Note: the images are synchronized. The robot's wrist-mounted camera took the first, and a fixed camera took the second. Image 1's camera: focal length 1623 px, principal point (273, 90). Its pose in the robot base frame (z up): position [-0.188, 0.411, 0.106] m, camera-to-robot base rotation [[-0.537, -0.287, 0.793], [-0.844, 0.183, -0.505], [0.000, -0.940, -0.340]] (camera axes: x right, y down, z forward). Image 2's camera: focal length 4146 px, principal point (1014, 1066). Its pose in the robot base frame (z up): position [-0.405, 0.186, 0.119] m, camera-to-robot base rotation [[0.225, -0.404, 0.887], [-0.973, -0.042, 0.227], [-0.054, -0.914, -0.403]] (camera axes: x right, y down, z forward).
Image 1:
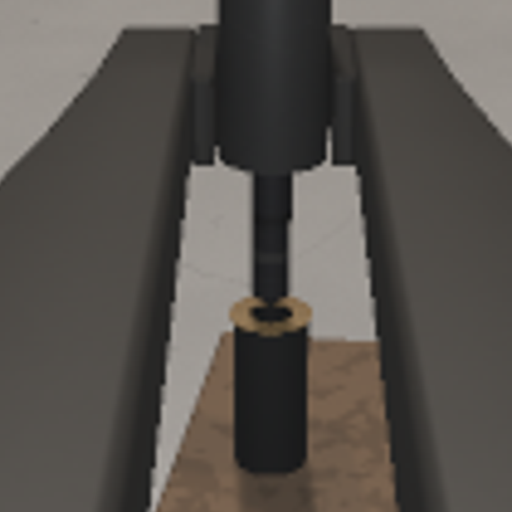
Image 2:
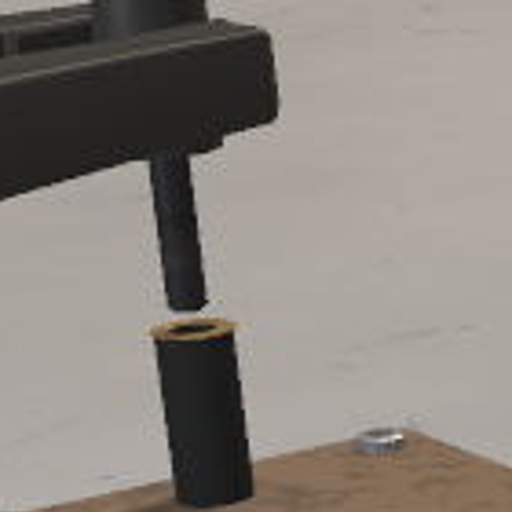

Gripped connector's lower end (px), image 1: (270, 297)
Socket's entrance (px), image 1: (270, 313)
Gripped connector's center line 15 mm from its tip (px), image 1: (272, 143)
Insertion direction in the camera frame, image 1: [0.00, 0.94, 0.34]
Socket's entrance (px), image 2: (193, 329)
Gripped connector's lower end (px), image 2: (188, 310)
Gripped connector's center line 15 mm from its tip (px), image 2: (165, 136)
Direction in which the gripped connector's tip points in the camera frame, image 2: [0.05, 0.91, 0.41]
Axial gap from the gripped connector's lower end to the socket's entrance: 1.7 mm
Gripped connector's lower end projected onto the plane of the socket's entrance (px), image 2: (190, 329)
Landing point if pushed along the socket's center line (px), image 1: (270, 314)
